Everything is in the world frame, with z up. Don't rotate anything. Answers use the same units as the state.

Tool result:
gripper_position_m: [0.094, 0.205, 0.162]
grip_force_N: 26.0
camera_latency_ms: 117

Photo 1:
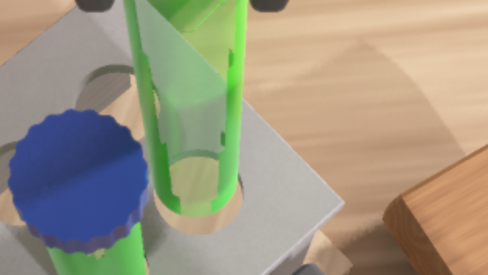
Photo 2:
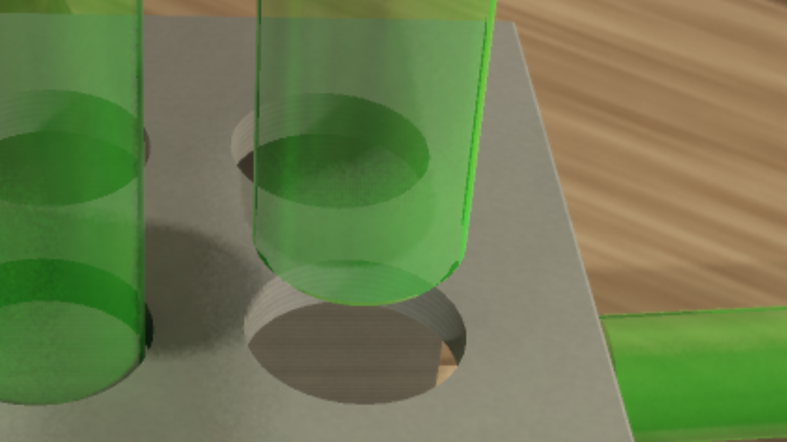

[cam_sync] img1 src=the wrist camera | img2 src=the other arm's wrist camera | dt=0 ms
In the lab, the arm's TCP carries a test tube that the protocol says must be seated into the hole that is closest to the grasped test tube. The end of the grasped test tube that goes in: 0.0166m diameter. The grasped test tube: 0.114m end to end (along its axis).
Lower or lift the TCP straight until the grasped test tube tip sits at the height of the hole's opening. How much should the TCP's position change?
[0.000, 0.000, -0.008]
